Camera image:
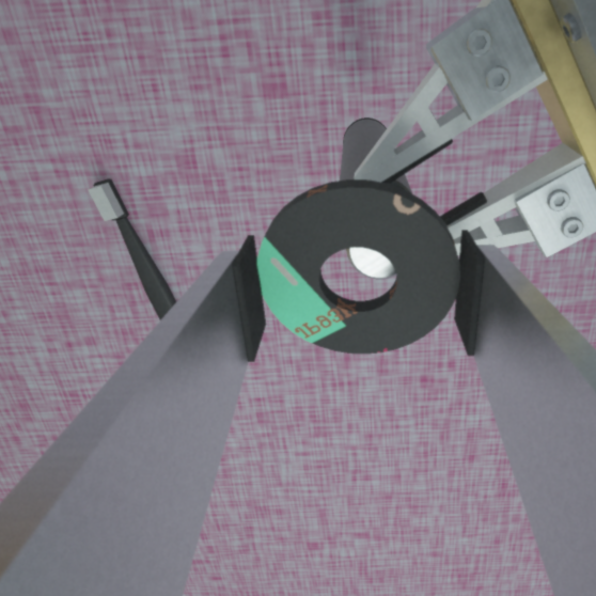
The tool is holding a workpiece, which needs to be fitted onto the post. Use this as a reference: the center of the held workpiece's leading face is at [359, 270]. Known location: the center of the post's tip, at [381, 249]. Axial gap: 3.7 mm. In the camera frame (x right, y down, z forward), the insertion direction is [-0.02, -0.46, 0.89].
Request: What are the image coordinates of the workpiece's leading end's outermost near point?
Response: [348, 178]
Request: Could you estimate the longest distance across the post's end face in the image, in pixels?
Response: 62 px
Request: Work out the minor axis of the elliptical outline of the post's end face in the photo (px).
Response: 57 px
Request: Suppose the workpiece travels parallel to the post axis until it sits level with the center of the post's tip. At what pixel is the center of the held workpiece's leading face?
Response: [358, 263]
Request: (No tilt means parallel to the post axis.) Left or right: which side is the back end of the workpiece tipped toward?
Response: Left
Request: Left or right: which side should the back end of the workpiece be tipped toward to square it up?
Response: Right
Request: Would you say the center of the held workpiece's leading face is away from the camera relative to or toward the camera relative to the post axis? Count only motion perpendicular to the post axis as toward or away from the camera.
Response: Away
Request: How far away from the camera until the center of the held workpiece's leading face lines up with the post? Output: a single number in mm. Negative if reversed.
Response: -3
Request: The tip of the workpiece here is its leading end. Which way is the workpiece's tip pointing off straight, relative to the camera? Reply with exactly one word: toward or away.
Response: toward
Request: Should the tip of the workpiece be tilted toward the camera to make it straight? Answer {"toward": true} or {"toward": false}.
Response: {"toward": false}
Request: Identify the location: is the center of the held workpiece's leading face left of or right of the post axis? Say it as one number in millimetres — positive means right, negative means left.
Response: -5
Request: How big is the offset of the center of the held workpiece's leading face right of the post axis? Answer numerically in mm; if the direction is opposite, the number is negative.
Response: -5
